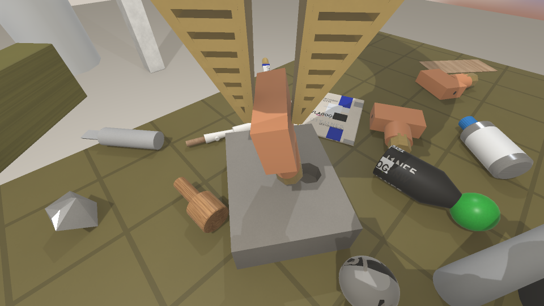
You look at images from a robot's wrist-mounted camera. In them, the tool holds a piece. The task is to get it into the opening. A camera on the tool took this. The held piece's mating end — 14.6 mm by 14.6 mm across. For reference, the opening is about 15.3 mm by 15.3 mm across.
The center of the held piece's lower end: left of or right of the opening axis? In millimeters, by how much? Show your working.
Tip at [290, 174], opening at [307, 172]
Gap along the axis ≈ 3.4 mm
Pushed straight in, it lands at [289, 177]
Its miss has a component of 17.2 px left
Scale that way ≈ 1.68 px/mm
Offset = 17.2 / 1.68 = 10.2 mm
Final answer: Left, 10.2 mm

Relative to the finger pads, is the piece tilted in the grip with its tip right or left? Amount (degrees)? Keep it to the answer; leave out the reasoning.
Right, 13 degrees

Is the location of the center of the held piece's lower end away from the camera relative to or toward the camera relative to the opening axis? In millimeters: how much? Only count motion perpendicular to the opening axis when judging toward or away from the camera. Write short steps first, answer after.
Tip at [290, 174], opening at [307, 172]
Gap along the axis ≈ 3.4 mm
Pushed straight in, it lands at [289, 177]
Its miss has a component of 7.8 px toward the camera
Scale that way ≈ 1.3 px/mm
Offset = 7.8 / 1.3 = 6.0 mm
Final answer: Toward, 6.0 mm

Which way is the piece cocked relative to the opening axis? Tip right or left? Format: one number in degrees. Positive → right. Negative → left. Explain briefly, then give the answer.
Tip at [290, 174]
50 mm back along its center line: [272, 105]
If it were straight, that would be at [297, 99]
The difference has a component of 23.9 px left
At about 2.38 px/mm, that's 23.9 / 2.38 = 10.0 mm
Its tail end leans asin(10.0 / 50) = 12° that way, so its tip points right
Final answer: 12

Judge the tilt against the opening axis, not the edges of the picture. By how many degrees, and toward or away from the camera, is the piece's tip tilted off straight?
5 degrees, away from the camera.

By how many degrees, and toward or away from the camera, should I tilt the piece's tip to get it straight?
5 degrees, toward the camera.
